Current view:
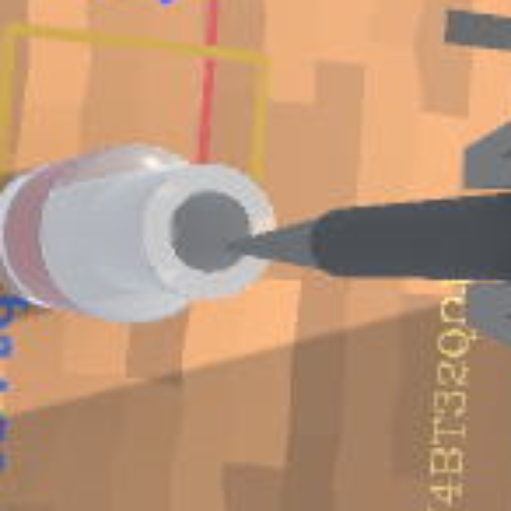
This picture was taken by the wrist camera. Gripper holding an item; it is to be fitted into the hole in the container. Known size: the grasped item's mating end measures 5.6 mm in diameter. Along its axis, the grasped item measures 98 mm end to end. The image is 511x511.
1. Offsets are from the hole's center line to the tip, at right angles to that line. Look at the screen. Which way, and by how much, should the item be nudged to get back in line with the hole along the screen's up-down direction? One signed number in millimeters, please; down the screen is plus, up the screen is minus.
-1.8 mm
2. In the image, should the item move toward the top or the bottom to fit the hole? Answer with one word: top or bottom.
top
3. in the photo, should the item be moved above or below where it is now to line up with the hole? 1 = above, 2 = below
1
